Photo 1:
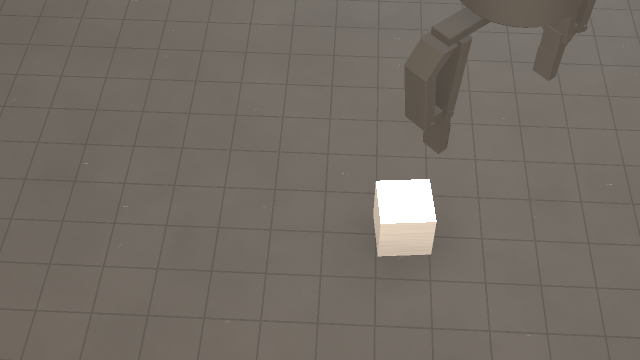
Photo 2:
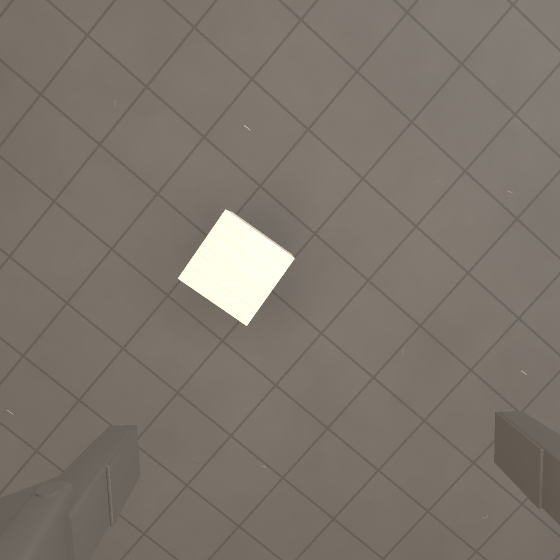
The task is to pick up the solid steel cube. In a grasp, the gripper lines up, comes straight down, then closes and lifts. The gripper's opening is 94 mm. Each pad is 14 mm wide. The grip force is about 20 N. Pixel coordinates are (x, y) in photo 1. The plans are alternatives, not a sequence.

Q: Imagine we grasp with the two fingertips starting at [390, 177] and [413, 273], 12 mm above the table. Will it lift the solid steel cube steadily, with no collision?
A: Yes

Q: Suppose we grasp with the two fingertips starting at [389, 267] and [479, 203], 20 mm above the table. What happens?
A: It slips out as the fingers close.

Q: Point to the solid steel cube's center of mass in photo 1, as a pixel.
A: [403, 217]

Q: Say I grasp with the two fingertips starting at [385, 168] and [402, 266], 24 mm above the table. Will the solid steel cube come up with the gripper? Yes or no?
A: Yes

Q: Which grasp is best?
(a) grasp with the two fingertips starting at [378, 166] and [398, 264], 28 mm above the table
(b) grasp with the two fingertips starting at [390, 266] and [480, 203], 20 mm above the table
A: (a)

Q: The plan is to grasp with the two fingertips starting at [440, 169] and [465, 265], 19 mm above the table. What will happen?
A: The fingers miss it, and close on air.

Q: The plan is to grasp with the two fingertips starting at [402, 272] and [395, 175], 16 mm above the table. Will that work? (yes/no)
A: yes

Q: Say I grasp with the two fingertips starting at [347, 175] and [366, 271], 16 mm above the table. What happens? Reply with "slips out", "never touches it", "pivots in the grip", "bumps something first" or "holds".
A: never touches it

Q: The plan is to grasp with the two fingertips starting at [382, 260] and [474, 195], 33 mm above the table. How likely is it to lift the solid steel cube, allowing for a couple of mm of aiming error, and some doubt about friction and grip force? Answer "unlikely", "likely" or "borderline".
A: unlikely

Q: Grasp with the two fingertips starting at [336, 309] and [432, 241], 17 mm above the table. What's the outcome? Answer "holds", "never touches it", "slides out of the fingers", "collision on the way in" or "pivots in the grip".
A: collision on the way in

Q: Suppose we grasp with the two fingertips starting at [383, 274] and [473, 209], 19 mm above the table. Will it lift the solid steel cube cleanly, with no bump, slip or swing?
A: No
